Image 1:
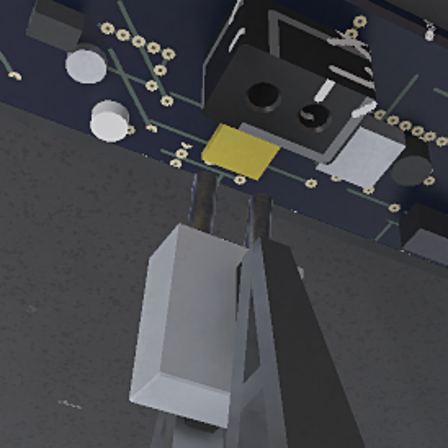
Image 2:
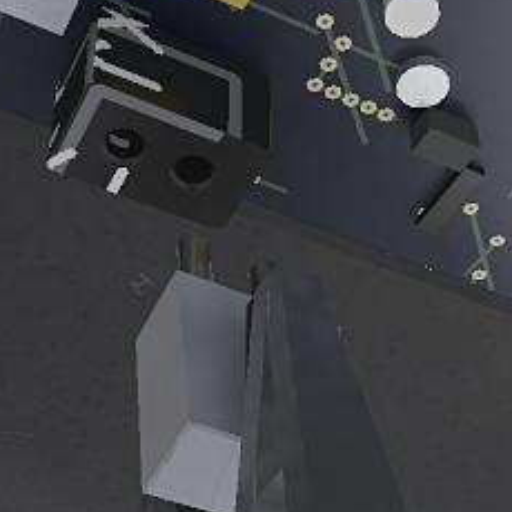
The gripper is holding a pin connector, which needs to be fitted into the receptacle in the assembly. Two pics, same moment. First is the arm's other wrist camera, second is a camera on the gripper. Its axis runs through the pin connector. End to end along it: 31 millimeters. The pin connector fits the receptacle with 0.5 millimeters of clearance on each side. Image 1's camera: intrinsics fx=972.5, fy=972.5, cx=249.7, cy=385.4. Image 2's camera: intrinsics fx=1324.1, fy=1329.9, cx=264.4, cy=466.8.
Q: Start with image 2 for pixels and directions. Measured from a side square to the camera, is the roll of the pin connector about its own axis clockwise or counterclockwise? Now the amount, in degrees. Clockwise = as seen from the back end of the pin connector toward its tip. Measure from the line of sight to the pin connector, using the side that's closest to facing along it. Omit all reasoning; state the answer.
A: Clockwise, 33°

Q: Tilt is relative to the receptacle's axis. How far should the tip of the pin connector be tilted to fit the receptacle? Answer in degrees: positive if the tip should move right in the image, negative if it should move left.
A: +4°

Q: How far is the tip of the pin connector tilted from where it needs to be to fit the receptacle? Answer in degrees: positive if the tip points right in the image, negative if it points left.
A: -4°
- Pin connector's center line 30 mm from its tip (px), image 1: [212, 398]
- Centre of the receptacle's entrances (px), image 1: [288, 108]
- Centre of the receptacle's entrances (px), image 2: [159, 160]

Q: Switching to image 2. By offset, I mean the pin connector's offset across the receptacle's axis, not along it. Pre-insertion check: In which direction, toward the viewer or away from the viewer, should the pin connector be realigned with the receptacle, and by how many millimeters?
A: Away from the viewer, 1.1 mm

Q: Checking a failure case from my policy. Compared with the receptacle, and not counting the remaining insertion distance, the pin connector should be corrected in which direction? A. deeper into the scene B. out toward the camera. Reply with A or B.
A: A
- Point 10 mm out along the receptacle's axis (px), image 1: [291, 157]
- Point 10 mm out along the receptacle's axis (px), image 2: [155, 227]
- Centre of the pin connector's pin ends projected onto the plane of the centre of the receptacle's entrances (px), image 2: [229, 155]
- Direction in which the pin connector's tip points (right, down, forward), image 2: [-0.09, -0.72, 0.69]
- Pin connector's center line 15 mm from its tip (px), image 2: [241, 359]
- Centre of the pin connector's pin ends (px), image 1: [233, 189]
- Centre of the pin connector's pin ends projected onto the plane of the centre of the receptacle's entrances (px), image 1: [234, 111]
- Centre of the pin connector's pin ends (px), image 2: [228, 260]

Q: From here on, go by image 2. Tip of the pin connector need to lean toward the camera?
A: Yes

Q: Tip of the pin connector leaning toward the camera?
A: No

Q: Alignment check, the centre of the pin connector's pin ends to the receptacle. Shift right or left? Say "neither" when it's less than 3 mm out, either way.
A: Left

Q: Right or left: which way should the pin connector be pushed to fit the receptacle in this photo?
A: It should be pushed to the left.
